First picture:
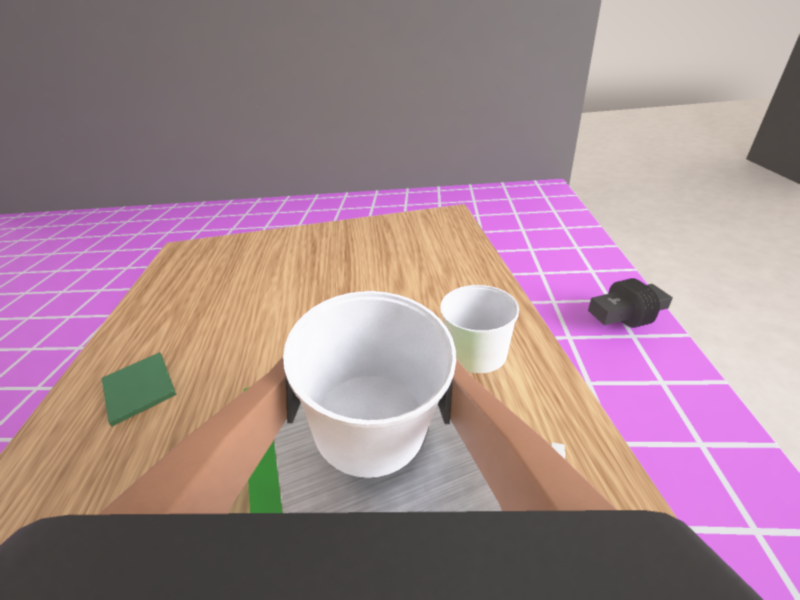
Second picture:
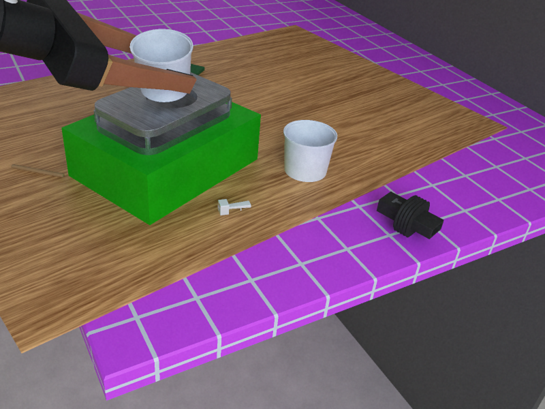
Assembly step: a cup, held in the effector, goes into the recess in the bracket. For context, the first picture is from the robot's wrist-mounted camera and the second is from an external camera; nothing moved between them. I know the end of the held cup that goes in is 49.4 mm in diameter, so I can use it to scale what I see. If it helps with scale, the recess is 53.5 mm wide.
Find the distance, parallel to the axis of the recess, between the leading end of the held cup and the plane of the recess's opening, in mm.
11.6 mm
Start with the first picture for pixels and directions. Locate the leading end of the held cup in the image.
(369, 421)
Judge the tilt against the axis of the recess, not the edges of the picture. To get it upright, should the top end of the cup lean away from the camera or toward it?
away
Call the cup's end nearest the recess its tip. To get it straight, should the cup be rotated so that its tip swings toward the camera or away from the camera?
Toward the camera
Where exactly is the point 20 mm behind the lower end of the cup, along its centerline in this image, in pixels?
(370, 394)
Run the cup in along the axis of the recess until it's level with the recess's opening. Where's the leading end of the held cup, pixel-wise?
(372, 436)
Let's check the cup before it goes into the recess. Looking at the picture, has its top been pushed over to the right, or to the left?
Right
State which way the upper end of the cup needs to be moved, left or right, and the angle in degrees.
Left, 7 degrees
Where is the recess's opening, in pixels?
(372, 423)
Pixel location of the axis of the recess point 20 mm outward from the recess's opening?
(366, 395)
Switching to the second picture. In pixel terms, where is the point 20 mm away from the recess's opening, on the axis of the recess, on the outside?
(171, 78)
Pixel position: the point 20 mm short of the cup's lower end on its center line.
(163, 71)
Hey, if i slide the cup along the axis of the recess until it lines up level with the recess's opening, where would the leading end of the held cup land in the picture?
(165, 97)
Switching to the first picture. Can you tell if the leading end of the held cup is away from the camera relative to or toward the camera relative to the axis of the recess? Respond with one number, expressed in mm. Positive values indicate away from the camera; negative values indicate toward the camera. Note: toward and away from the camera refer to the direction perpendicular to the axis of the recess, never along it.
-7.3
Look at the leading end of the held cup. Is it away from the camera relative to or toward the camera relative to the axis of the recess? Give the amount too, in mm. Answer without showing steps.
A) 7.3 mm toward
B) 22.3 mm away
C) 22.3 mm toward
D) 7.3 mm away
A
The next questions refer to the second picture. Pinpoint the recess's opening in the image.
(171, 96)
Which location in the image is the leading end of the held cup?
(165, 87)
